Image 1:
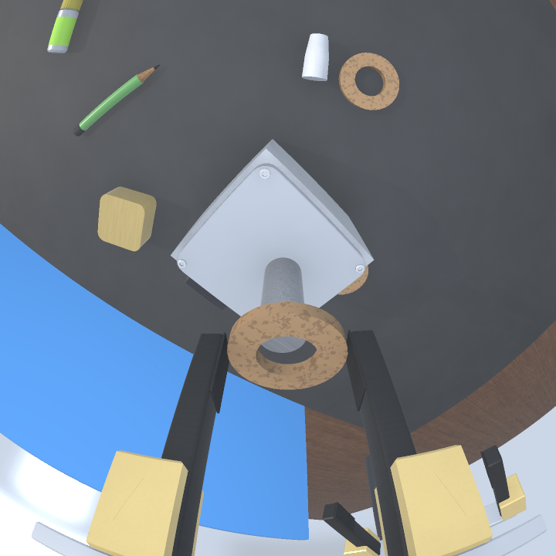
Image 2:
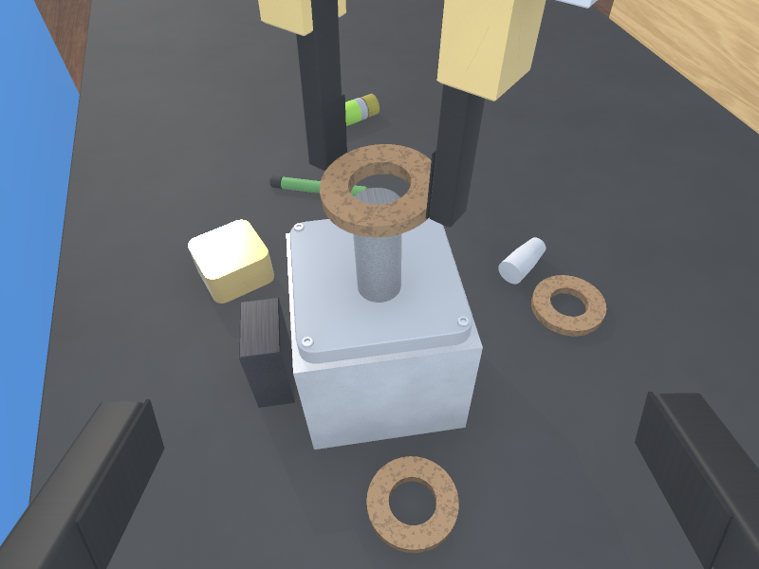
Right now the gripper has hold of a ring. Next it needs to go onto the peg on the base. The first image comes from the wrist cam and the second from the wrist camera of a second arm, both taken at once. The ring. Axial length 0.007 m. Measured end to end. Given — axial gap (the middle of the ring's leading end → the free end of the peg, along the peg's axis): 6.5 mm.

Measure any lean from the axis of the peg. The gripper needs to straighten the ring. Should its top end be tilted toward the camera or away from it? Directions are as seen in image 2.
away

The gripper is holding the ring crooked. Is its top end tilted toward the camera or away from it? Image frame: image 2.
toward

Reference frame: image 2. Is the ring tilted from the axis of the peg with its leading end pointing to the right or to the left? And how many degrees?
3° right

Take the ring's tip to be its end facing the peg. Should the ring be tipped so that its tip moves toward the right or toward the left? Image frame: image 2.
Its tip should move toward the left.
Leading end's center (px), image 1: [287, 345]
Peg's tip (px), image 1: [282, 335]
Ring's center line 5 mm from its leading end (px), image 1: [287, 354]
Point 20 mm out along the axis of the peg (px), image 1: [281, 369]
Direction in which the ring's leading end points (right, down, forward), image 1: [0.04, -0.58, 0.82]
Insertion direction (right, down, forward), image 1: [0.02, -0.52, 0.85]
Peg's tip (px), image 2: [376, 204]
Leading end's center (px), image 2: [380, 194]
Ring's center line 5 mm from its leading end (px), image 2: [379, 185]
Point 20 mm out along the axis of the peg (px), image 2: [375, 166]
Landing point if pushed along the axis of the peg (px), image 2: [381, 206]
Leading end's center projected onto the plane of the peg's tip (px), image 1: [287, 335]

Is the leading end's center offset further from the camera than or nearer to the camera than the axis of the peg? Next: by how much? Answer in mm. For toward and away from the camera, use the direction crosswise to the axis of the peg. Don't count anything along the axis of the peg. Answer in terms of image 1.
0.1 mm nearer
